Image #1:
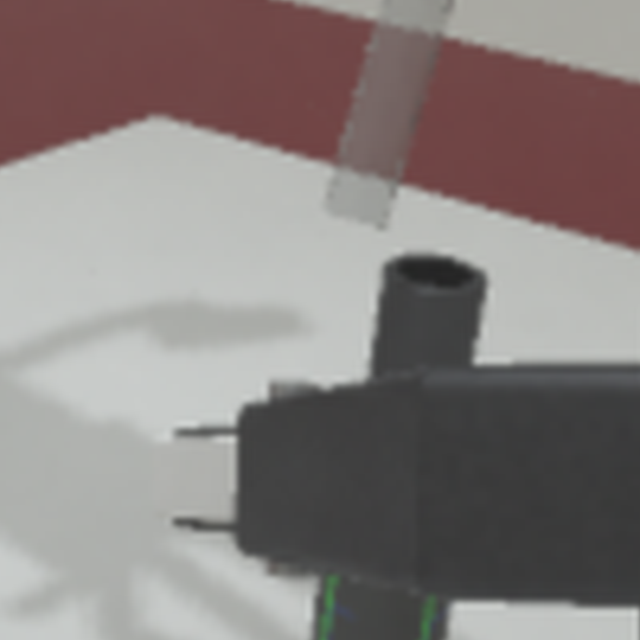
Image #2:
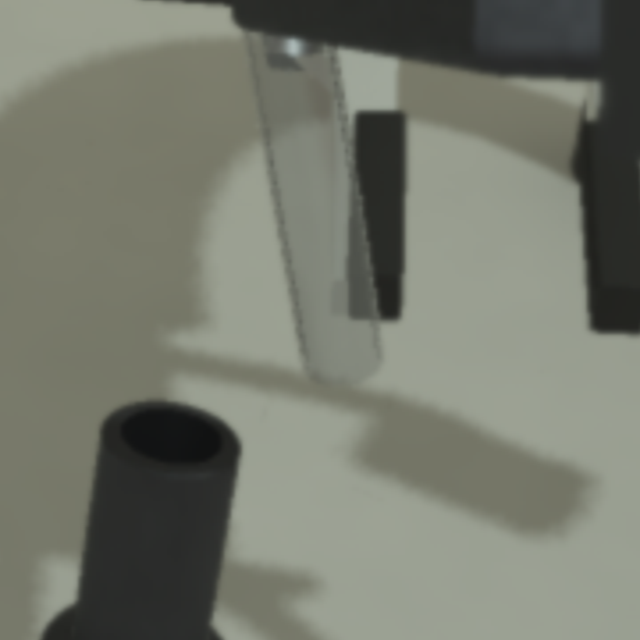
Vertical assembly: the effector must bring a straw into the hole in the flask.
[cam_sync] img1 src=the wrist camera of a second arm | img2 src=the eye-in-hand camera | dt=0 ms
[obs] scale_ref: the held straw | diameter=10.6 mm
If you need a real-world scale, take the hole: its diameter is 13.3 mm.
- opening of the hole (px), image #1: (435, 272)
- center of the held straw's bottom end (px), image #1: (353, 220)
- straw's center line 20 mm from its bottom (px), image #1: (390, 94)
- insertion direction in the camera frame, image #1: [-0.09, 0.84, 0.54]
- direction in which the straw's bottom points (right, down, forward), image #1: [-0.27, 0.93, 0.25]
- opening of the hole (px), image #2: (171, 435)
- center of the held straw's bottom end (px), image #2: (342, 359)
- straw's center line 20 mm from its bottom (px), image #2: (321, 231)
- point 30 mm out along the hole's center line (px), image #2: (205, 222)
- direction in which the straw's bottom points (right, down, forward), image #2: [0.18, 0.87, 0.46]
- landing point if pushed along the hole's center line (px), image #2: (327, 442)
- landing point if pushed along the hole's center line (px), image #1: (344, 292)
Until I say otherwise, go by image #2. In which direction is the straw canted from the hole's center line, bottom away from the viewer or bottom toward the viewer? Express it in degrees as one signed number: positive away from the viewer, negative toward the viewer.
12
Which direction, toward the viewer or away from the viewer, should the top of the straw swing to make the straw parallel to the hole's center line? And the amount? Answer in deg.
away, 12 degrees
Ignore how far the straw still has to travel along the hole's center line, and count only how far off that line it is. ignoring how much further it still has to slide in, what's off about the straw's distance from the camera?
it's too far
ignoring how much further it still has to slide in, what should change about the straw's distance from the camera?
make it closer
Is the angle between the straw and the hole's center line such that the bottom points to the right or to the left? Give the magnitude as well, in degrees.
right, 17 degrees
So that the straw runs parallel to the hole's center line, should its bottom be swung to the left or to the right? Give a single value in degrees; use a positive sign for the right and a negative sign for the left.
-17
